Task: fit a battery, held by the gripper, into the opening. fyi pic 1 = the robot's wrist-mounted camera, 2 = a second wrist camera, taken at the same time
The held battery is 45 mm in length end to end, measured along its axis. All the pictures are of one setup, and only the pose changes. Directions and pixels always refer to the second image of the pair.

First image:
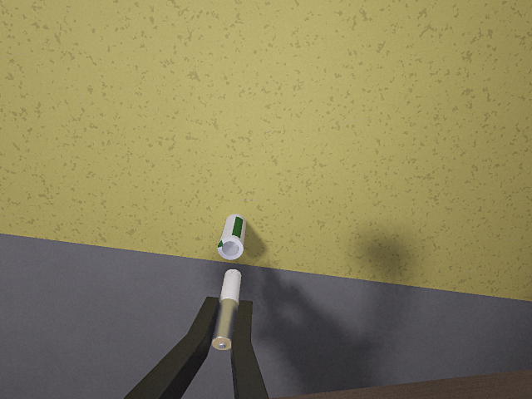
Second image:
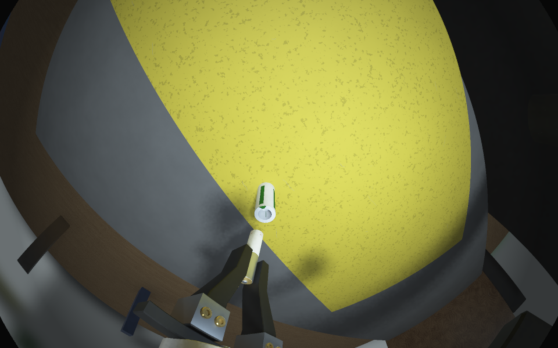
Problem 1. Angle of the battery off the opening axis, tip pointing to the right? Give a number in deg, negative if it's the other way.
7
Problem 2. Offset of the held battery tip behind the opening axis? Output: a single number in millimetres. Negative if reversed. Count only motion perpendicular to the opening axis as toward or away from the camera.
9.6
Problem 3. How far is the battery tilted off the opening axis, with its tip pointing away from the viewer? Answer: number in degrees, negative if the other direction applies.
-5
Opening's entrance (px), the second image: (264,214)
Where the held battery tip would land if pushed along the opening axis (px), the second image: (257,222)
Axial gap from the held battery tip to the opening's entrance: 14.4 mm

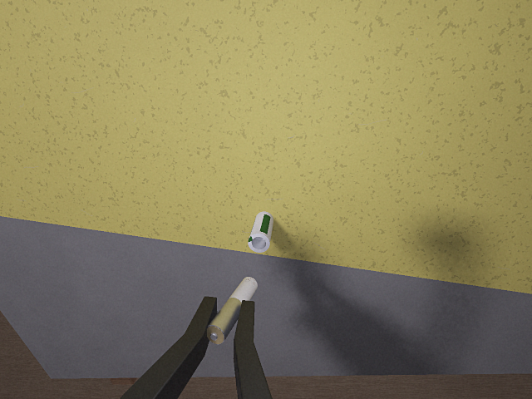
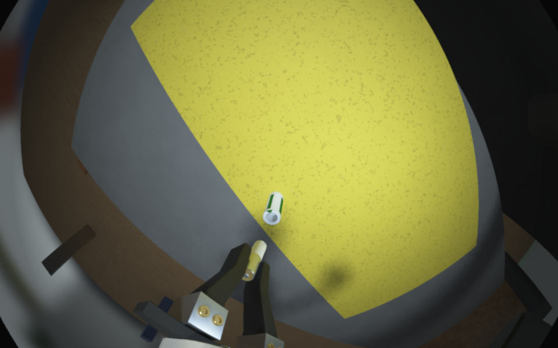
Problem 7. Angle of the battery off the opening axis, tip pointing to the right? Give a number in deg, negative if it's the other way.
5
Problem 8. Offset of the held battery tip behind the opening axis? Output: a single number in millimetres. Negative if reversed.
4.2
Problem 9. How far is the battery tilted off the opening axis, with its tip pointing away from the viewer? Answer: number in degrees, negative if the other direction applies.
14
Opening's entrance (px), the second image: (271,217)
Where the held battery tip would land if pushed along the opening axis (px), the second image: (267,219)
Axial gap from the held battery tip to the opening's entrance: 39.9 mm
